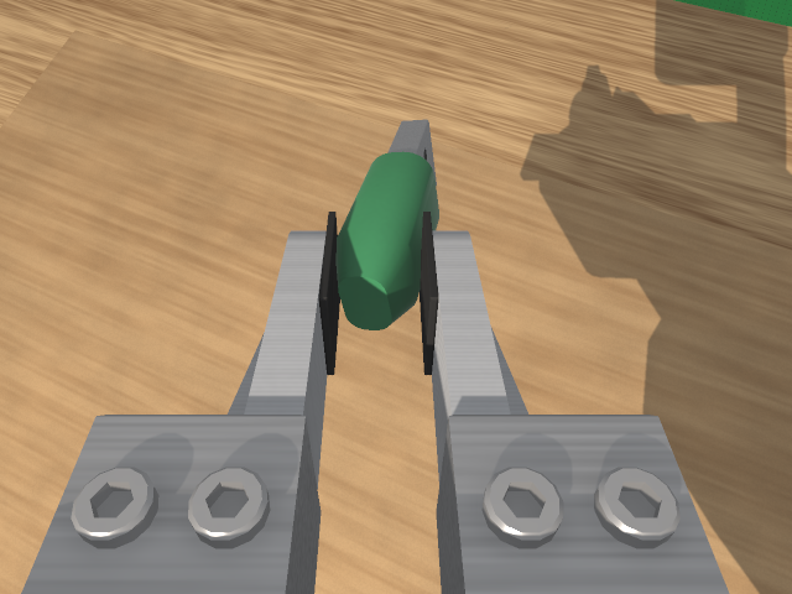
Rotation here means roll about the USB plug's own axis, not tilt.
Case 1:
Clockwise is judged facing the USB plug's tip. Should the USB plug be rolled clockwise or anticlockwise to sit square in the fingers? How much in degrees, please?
Anticlockwise, 10°
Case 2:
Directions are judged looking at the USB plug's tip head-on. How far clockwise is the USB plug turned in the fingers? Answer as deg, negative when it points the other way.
10
